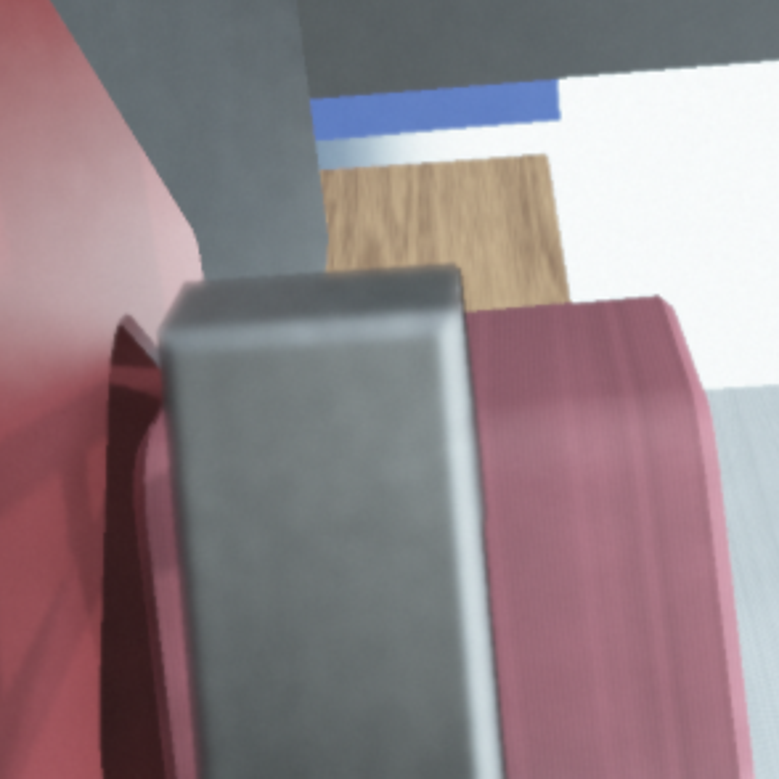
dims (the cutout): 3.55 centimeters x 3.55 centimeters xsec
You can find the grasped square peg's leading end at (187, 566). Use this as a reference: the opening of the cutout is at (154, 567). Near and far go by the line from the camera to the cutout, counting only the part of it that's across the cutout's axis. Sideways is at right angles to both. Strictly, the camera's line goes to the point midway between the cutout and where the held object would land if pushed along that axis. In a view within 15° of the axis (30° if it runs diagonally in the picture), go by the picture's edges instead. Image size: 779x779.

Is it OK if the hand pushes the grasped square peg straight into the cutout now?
Not yet. Roll the grasped square peg 31.5° clockwise, as seen from its back end. Then push it straight in.
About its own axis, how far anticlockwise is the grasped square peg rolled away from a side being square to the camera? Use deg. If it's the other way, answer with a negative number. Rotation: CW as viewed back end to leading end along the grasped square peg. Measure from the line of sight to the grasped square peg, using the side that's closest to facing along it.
+24.3
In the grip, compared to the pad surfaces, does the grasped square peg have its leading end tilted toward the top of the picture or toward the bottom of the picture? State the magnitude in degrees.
Down, 1.8°
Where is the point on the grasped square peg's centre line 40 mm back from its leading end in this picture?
(658, 530)
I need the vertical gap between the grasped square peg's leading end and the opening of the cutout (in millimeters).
2.8 mm
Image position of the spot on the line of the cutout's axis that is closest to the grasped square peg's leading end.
(186, 564)
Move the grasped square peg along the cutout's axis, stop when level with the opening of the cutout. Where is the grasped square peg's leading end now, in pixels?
(155, 568)
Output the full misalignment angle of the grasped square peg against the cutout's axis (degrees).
1.9°
